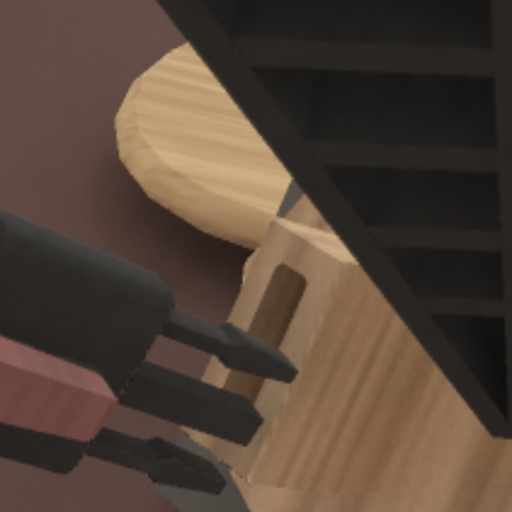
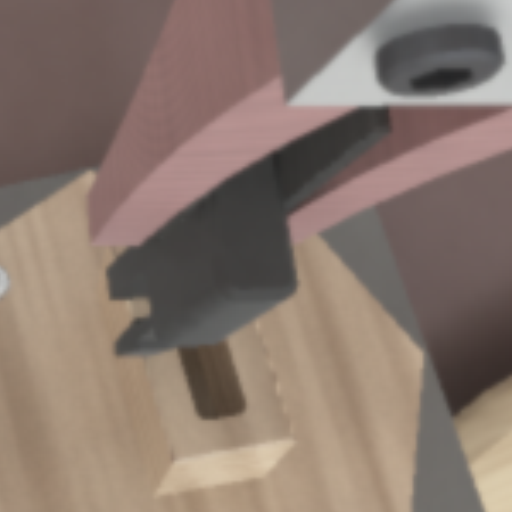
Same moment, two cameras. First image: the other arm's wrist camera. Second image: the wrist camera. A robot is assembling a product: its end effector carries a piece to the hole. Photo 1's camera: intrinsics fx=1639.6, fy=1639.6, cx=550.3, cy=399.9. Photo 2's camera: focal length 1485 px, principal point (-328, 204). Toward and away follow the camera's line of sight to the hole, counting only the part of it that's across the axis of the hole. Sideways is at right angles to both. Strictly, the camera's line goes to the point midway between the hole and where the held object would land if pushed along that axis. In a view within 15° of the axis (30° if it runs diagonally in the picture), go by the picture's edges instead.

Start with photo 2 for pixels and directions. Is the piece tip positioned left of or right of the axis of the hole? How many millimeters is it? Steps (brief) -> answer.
Tip at (126, 284), hole at (199, 335)
Gap along the axis ≈ 4.0 mm
Pushed straight in, it lands at (123, 294)
Its miss has a component of 85.2 px left
Scale that way ≈ 8.32 px/mm
Offset = 85.2 / 8.32 = 10.2 mm
Answer: Left, 10.2 mm
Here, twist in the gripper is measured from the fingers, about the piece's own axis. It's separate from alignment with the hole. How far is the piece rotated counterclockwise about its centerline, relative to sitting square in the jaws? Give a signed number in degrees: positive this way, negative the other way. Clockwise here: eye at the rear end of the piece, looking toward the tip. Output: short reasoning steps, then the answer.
Across its tip, its midline runs from (117, 215) to (135, 356)
Square in the fingers, that would run from (119, 215) to (133, 356)
So it's rolled about 1° counterclockwise
Answer: 1
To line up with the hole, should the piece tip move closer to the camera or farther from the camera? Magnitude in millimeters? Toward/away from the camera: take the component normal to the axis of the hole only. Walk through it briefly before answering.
Photo 2: tip at (126, 284), hole at (199, 335)
Photo 1: tip at (249, 423), hole at (259, 348)
Let g be the gap along the axis, d the offset away from photo 2's camera, and s the offset to the right in photo 2
s ≈ -10.2 mm
In photo 2 it looks 2.0 mm out along the axis: 0.3 g + 0.95 d + 0.08 s = 2.0
In photo 1 it looks -0.7 mm out along the axis: 0.72 g + 0.54 d + 0.44 s = -0.7
Solving: g = 4.0 mm, d = 1.7 mm
Answer: Closer, 1.7 mm
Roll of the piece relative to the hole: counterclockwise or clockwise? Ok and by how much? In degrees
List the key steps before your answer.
Across its tip, its midline runs from (117, 215) to (135, 356)
Matched to the hole, that would run from (108, 216) to (145, 355)
So it's rolled about 7° clockwise
Answer: Clockwise, 7°
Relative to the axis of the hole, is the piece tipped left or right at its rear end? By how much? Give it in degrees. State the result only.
Right, 11°
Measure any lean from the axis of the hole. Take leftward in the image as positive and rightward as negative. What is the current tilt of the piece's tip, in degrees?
11°
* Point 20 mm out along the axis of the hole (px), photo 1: (133, 321)
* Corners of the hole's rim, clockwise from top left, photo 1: (278, 260), (309, 279), (240, 436), (210, 414)
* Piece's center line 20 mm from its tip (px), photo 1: (110, 374)
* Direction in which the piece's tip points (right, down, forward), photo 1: [0.63, 0.28, 0.72]
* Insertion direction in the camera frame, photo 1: [0.57, 0.13, 0.81]
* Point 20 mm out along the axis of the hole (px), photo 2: (222, 287)
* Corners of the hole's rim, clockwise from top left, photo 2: (151, 262), (199, 252), (249, 412), (198, 422)
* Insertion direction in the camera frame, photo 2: [0.19, 0.35, 0.92]
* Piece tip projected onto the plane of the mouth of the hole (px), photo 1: (273, 426)
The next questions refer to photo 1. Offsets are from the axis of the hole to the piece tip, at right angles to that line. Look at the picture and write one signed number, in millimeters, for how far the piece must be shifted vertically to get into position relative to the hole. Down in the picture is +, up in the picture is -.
-9.1 mm
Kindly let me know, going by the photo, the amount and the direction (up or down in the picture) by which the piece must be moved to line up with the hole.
Up, 9.1 mm
